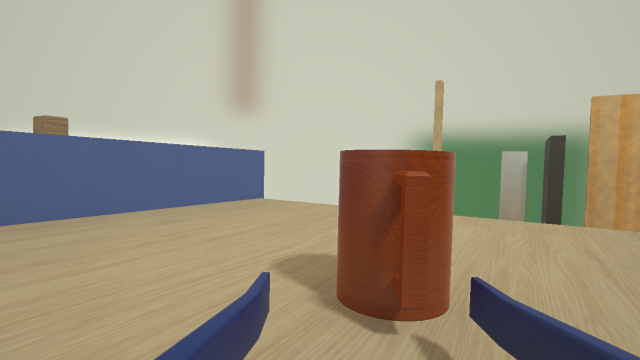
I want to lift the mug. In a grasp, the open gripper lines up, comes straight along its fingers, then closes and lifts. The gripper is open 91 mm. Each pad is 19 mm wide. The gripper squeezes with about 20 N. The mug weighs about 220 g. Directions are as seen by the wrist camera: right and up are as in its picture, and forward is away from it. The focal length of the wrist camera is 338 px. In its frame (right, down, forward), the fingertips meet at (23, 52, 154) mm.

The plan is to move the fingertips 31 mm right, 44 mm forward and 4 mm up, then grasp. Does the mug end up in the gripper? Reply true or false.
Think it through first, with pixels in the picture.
Open fingertips: (333, 259) and (489, 263)
Their height above the table: 33 mm
Way in: clear.
The fingers overlap it by 33 mm from their tips.
Width at the pads: 11 mm
Once gripped, the pads press on it head-on.
Weight: about 220 g
Center of mass: (394, 236)
The pads can hold that.
Answer: true
